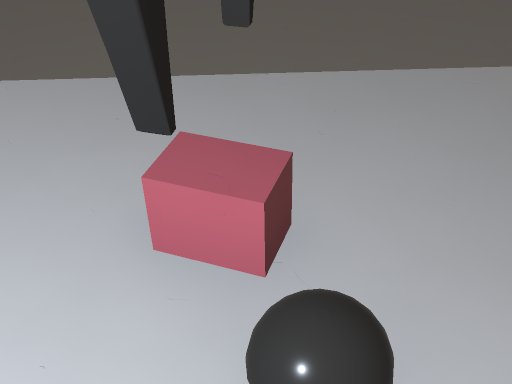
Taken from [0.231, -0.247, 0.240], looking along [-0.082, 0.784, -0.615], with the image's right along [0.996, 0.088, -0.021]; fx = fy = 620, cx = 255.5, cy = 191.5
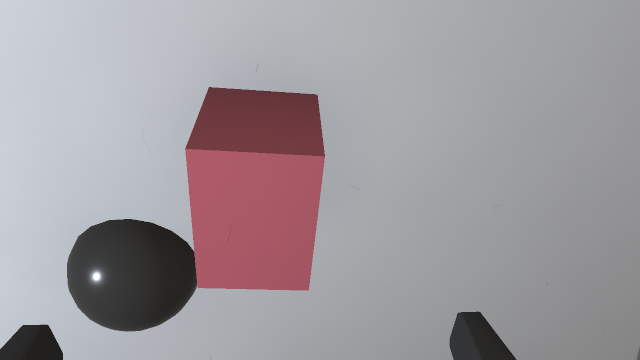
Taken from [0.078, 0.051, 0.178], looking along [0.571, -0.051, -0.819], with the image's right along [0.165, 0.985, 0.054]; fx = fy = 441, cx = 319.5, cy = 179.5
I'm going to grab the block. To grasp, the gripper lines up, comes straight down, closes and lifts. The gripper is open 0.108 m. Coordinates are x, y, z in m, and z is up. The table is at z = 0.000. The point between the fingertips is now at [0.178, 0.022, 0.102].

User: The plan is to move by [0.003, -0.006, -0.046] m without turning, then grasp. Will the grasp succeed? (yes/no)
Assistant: no
